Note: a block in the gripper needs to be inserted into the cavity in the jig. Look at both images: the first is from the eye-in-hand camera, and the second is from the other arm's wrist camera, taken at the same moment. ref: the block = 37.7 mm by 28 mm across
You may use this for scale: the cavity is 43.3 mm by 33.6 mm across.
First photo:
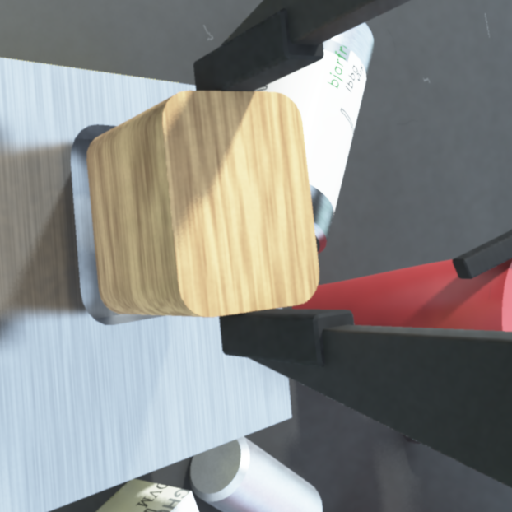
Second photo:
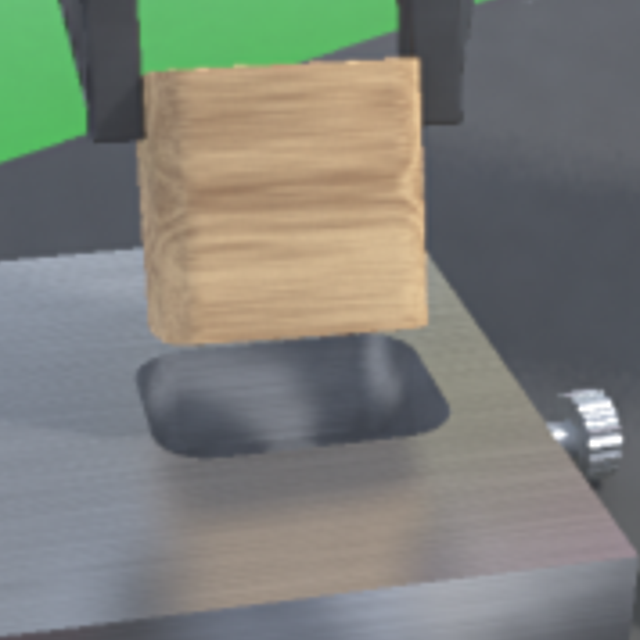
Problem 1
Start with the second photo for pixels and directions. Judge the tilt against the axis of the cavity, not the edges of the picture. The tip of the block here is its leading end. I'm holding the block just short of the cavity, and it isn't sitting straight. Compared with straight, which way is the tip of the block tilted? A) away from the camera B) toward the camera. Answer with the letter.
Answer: B
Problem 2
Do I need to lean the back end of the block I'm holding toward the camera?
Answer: Yes.
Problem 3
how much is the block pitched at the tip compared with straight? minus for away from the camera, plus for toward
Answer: +20°
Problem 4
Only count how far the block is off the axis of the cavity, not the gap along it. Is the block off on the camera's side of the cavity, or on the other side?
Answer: the other side
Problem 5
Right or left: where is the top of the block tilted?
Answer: left
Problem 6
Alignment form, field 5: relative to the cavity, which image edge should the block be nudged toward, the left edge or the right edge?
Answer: Right edge
